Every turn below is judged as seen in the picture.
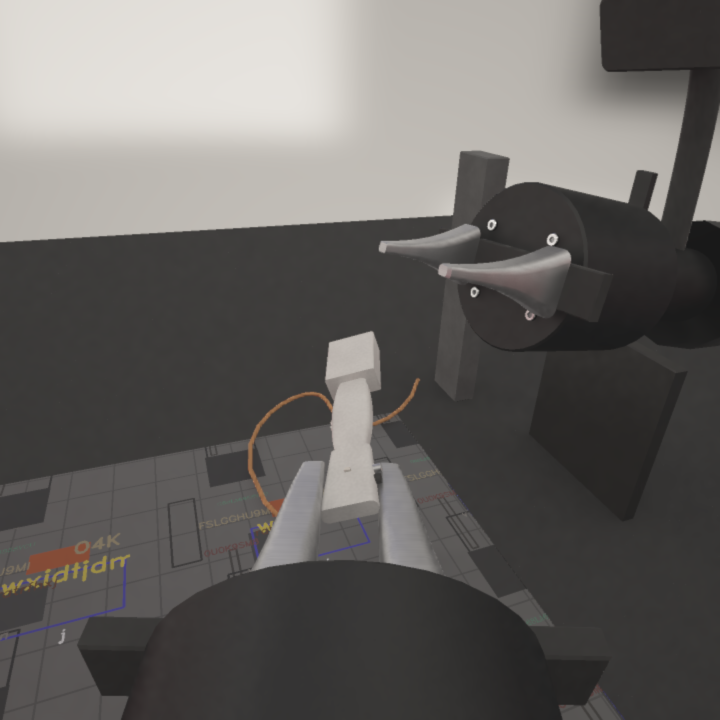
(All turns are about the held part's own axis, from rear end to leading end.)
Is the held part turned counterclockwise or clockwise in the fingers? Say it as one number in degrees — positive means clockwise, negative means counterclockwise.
-19
